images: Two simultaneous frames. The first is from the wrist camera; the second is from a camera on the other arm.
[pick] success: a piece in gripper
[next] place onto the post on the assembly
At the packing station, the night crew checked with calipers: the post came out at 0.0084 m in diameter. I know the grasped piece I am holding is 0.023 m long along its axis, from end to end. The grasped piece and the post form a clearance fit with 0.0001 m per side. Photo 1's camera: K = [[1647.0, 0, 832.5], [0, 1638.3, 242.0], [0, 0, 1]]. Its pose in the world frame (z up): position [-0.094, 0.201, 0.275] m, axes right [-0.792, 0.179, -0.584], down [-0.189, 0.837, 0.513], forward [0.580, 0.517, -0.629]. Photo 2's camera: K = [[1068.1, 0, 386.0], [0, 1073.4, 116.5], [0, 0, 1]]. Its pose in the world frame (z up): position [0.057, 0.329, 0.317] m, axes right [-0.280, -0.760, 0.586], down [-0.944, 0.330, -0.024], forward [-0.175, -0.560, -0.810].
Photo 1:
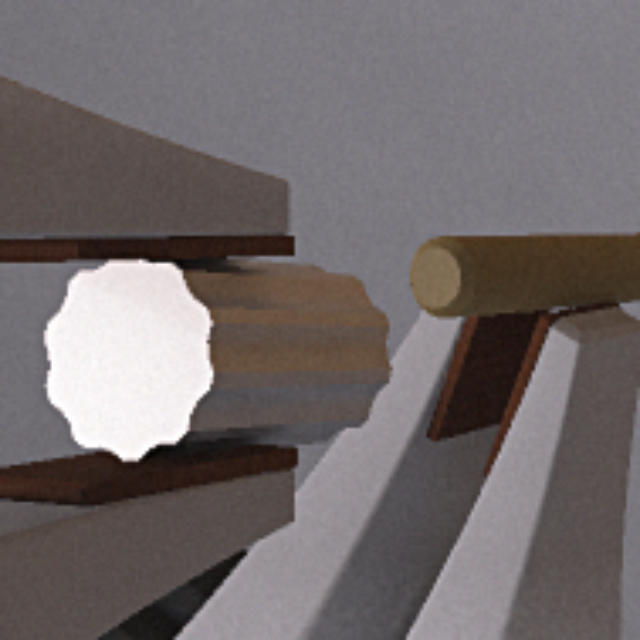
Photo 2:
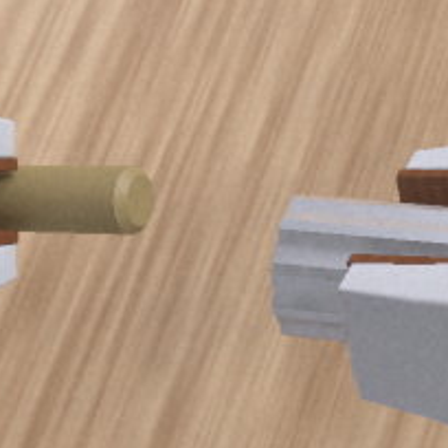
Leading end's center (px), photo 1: (316, 354)
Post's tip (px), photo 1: (435, 277)
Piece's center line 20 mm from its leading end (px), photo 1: (155, 355)
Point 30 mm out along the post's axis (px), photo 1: (206, 289)
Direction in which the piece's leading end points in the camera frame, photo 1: [0.31, 0.06, 0.95]
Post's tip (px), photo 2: (141, 200)
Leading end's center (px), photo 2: (294, 263)
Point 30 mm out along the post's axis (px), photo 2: (374, 203)
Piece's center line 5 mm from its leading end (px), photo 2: (337, 267)
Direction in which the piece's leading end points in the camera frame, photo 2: [-0.97, -0.06, 0.22]
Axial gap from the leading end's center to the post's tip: 22 mm
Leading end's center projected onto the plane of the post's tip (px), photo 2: (125, 257)
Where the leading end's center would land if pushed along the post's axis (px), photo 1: (470, 337)
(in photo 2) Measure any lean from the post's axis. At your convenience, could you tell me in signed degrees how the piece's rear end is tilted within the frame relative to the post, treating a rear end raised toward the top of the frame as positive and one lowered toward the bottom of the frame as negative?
-3°
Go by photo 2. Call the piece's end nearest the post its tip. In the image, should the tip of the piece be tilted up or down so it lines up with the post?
down
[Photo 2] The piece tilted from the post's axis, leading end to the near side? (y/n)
Yes
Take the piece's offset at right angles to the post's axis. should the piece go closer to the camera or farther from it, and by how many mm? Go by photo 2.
farther from the camera, 3 mm
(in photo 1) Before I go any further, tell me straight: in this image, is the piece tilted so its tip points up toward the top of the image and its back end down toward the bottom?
No
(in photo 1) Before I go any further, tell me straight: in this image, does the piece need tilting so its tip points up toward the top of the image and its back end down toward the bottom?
Yes
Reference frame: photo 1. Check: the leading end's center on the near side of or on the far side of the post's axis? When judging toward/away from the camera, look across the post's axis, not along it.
Near side
